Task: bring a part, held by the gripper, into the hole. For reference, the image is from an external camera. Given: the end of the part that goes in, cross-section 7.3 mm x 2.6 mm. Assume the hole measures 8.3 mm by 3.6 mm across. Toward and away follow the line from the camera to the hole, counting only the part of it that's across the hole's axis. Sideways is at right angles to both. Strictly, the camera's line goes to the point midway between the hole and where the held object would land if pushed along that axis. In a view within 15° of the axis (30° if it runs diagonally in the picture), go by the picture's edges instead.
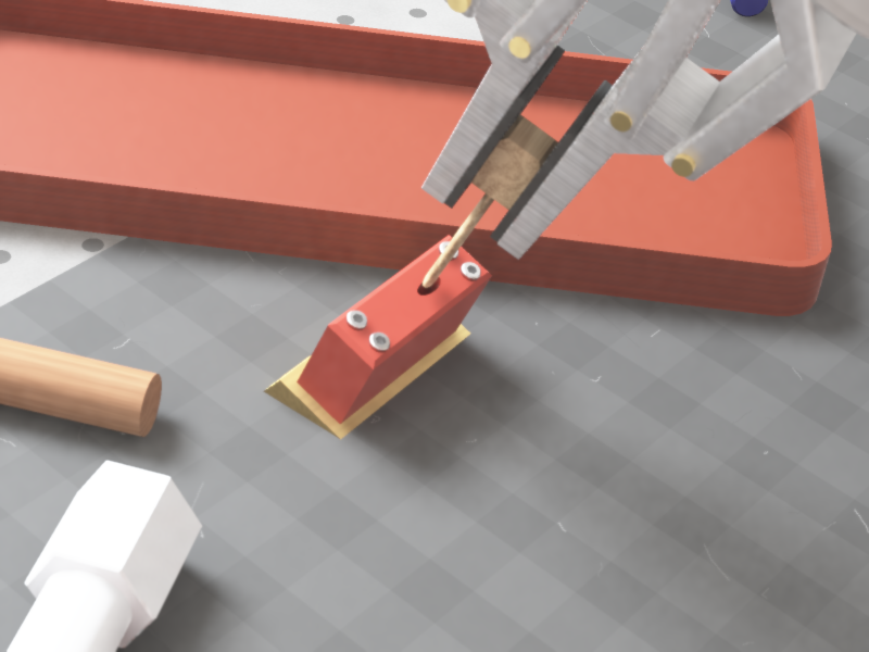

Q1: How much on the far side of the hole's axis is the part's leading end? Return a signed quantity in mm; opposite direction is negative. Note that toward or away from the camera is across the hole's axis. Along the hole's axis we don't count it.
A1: 0.1
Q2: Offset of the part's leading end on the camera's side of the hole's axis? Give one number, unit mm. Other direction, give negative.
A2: -0.1
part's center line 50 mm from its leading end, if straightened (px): (511, 145)
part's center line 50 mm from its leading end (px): (520, 154)
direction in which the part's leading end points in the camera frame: [-0.39, 0.51, 0.77]
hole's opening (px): (429, 285)
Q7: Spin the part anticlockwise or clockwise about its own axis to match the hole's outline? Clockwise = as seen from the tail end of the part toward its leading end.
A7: clockwise
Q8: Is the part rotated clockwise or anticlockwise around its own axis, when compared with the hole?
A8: anticlockwise
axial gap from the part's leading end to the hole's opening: 2.4 mm
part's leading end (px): (430, 278)
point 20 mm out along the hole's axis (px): (459, 236)
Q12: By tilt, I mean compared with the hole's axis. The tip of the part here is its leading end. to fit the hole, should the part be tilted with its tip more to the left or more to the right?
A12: right
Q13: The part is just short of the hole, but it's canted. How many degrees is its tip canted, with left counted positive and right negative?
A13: +3°
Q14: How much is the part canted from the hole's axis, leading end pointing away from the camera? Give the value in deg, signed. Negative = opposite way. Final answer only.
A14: 1
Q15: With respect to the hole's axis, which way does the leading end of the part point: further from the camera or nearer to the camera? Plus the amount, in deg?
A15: further, 1 degree
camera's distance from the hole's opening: 42.4 cm
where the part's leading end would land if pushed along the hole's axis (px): (427, 284)
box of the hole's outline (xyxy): [417, 276, 441, 295]
